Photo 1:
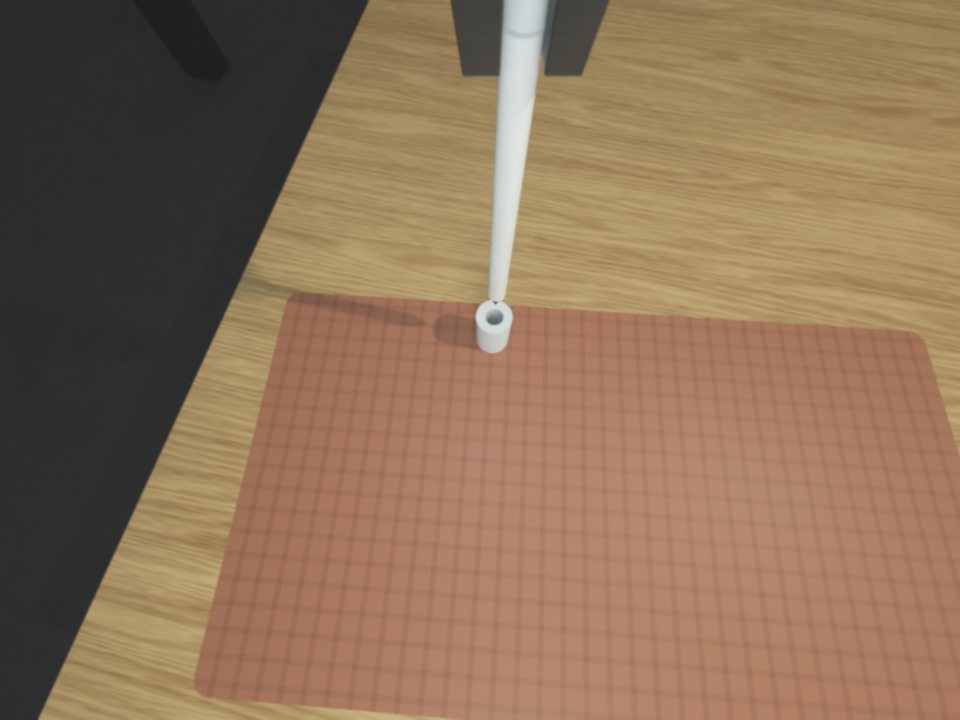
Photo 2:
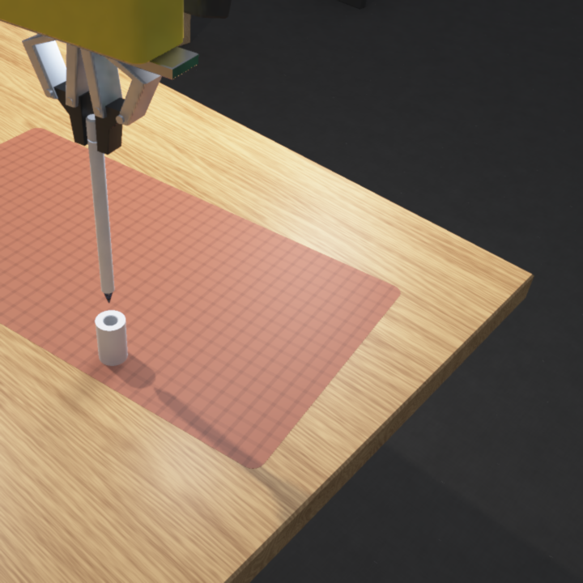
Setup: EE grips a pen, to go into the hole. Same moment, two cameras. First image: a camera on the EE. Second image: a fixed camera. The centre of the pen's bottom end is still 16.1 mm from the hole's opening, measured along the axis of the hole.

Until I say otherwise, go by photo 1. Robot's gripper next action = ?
It's lined up and straight, so slide it straight in.
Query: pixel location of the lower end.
(495, 304)
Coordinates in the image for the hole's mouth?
(494, 316)
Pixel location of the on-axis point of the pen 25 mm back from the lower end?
(497, 280)
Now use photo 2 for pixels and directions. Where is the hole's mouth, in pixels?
(110, 320)
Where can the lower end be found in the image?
(109, 303)
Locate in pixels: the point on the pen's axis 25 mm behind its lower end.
(106, 274)
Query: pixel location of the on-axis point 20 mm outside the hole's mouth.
(108, 298)
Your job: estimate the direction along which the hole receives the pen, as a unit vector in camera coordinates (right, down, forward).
[-0.10, 0.76, 0.65]
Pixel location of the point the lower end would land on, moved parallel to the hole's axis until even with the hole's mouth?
(110, 320)
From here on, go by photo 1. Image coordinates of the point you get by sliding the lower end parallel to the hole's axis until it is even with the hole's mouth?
(494, 316)
